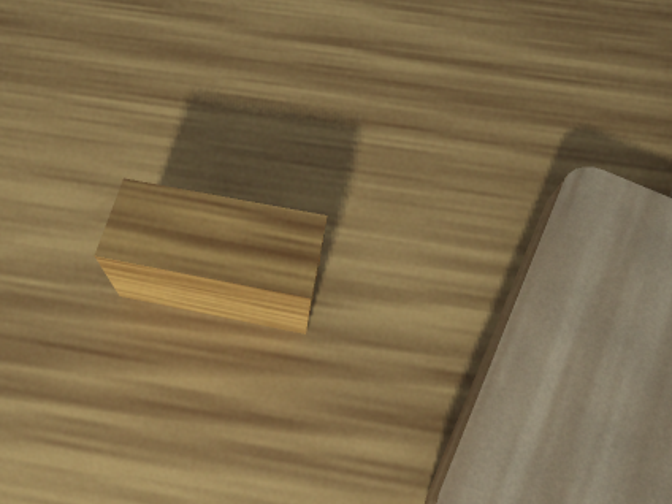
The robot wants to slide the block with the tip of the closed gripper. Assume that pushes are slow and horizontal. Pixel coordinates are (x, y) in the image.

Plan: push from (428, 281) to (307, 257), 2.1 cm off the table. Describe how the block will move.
It slides along with almost no turn.
